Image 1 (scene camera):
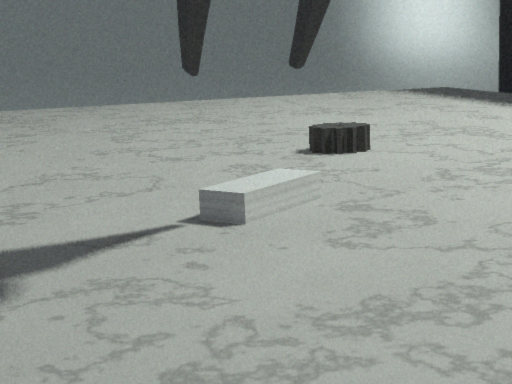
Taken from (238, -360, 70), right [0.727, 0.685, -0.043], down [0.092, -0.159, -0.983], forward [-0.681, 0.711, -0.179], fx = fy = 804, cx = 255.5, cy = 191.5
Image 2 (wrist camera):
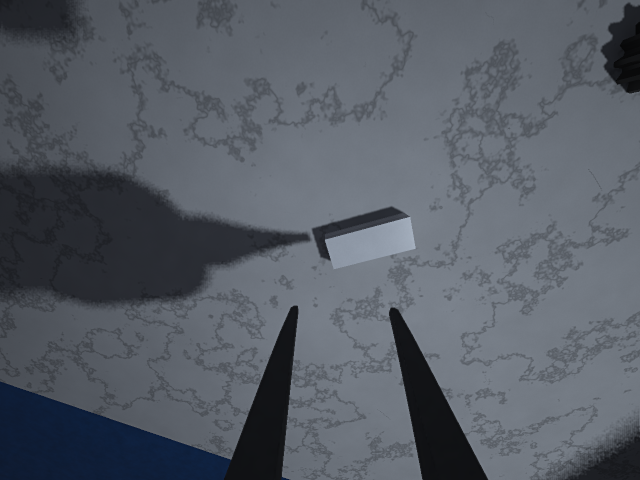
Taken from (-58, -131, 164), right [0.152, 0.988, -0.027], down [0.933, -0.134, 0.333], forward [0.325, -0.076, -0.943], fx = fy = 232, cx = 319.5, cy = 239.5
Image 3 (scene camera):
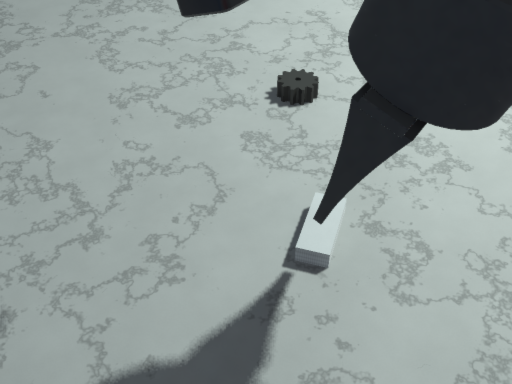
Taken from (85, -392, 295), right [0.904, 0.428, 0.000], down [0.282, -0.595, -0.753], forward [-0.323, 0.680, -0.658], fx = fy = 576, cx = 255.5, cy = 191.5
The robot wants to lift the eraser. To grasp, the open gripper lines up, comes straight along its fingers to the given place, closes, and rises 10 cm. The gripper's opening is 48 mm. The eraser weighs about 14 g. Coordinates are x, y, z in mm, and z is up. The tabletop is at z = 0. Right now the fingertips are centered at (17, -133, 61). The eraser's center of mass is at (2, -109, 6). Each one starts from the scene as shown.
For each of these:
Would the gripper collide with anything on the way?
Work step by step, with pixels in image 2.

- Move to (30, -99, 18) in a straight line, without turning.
Path of the gripper's tip: (343, 309) to (389, 281)
Height above the table: 61 mm to 18 mm
Nothing is in the way.
Answer: No.

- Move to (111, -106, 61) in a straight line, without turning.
Path of the gripper's tip: (343, 309) to (401, 425)
Height above the table: 61 mm to 61 mm
Nothing is in the way.
Answer: No.
